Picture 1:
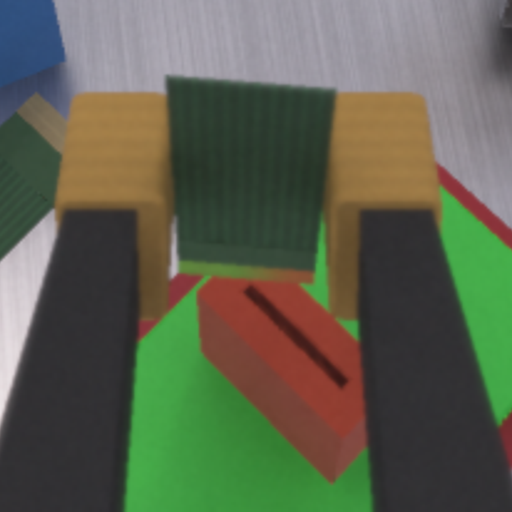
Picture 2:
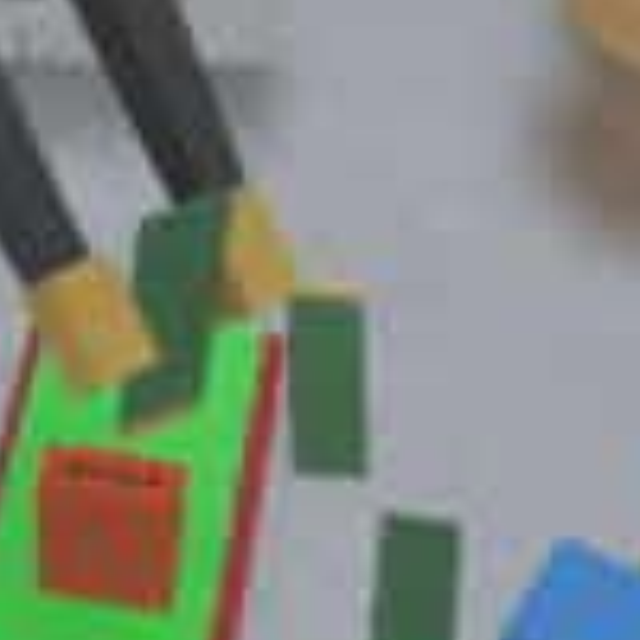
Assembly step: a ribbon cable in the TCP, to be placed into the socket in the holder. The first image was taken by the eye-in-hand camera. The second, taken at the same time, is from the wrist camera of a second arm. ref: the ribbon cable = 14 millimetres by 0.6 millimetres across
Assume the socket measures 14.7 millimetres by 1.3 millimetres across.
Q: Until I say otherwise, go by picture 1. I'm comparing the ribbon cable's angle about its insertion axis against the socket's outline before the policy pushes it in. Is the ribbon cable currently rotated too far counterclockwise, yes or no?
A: Yes.

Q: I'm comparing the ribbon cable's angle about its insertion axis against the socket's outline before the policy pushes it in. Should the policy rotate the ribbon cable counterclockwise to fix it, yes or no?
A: No.

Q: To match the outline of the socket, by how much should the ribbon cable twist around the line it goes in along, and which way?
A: Clockwise, 40°.

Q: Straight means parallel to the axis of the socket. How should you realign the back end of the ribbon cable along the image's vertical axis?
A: Tilt it down

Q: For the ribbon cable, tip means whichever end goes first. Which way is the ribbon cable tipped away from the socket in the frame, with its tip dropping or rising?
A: dropping

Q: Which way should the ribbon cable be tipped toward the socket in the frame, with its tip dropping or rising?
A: rising

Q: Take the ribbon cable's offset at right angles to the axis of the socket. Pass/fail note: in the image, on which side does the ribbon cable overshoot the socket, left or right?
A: Left

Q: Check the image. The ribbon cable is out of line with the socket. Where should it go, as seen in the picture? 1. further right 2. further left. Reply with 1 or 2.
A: 1

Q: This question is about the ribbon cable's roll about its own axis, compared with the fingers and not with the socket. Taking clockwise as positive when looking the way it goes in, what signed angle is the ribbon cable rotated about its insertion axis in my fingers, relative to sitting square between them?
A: 5°

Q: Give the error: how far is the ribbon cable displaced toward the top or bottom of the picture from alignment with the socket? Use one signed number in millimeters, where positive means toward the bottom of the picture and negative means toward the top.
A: -3.4 mm

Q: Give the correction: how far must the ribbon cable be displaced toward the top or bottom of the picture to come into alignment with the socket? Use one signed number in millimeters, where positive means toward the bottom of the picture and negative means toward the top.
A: +3.4 mm

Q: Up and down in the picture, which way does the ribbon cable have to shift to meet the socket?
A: Down
